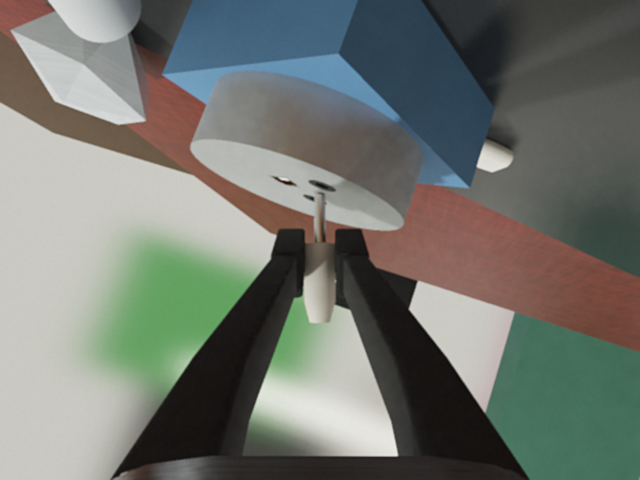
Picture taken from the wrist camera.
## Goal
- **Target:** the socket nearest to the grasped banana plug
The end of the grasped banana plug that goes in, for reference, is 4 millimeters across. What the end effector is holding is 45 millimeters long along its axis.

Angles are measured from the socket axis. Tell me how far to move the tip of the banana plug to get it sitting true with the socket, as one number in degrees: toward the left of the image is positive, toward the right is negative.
-19.2°

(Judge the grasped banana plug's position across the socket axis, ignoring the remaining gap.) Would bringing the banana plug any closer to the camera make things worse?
No

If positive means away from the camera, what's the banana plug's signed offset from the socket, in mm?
+5 mm

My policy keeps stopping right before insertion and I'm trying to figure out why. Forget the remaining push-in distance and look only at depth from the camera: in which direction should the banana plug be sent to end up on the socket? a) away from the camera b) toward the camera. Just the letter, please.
b
